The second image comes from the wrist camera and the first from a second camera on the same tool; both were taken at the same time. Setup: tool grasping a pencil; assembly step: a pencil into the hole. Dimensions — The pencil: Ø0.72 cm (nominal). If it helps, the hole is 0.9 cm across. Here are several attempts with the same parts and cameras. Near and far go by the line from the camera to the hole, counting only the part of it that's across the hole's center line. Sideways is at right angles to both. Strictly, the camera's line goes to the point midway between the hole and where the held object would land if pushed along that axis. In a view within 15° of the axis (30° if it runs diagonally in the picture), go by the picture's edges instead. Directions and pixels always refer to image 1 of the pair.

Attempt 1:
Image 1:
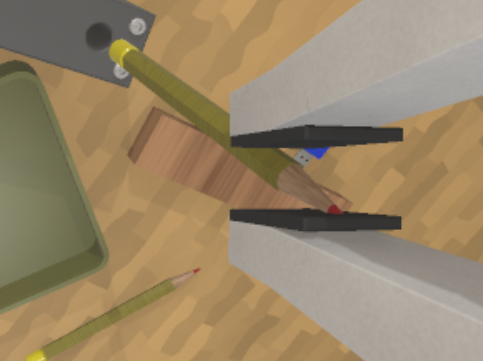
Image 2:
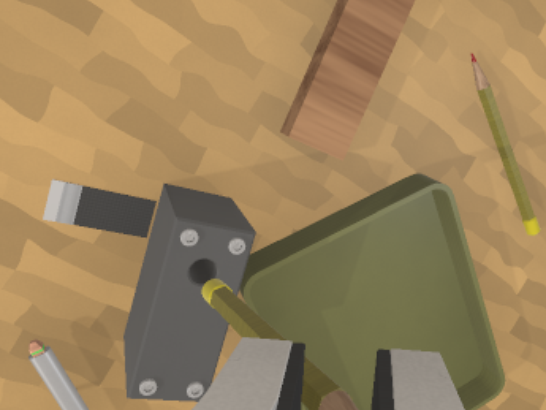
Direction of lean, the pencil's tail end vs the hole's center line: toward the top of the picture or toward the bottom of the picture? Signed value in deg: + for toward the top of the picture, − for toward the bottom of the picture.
-6
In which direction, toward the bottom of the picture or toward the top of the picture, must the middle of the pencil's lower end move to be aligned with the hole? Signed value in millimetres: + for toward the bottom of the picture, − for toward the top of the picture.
-0.5

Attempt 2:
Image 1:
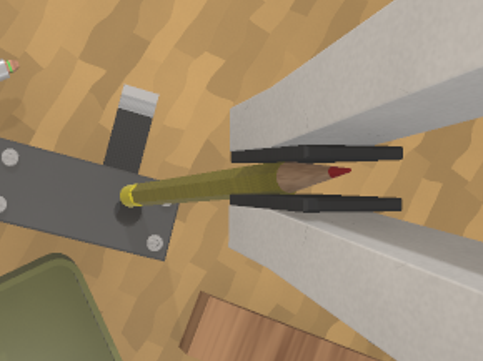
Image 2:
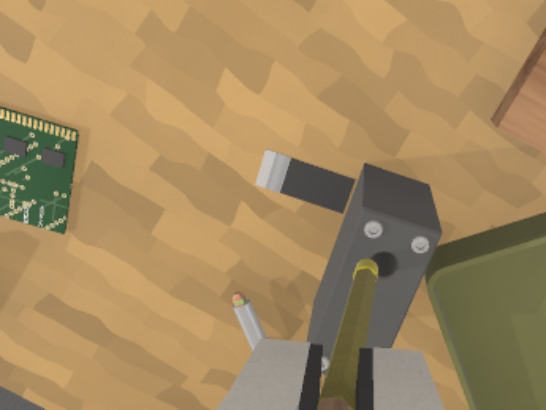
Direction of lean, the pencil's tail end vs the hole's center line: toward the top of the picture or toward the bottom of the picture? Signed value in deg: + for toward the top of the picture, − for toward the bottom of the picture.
4
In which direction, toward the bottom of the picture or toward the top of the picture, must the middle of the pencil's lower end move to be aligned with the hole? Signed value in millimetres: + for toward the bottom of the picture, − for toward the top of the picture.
5.4

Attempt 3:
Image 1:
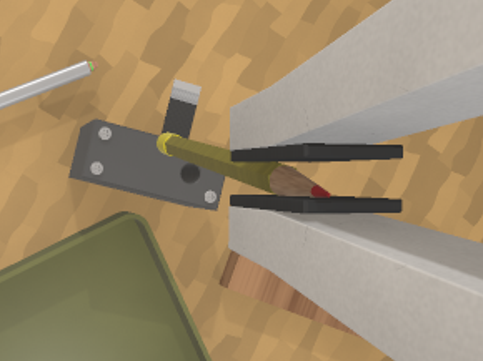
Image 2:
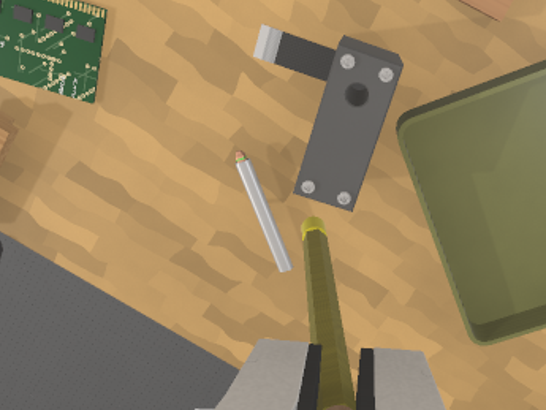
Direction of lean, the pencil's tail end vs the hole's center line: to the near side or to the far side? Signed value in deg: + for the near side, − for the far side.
1
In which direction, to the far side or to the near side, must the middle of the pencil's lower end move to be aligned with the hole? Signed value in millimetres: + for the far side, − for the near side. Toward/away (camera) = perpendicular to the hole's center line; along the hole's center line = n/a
29.6

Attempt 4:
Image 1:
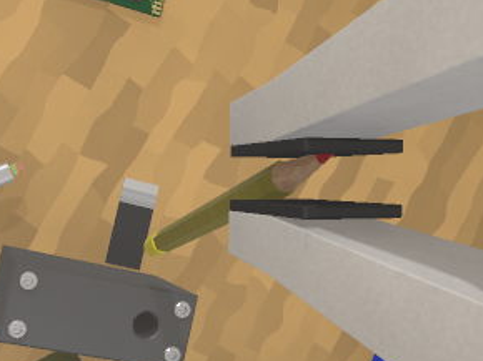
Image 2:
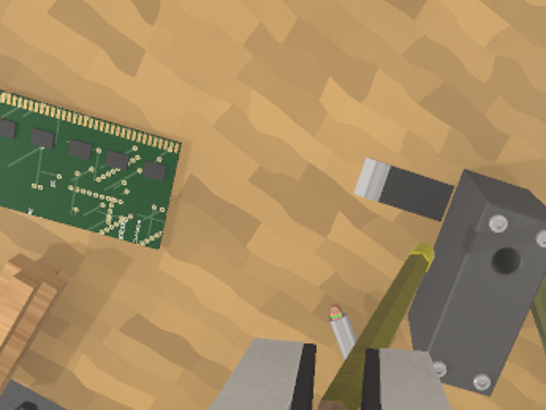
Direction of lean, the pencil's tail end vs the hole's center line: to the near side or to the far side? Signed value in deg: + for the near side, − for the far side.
8
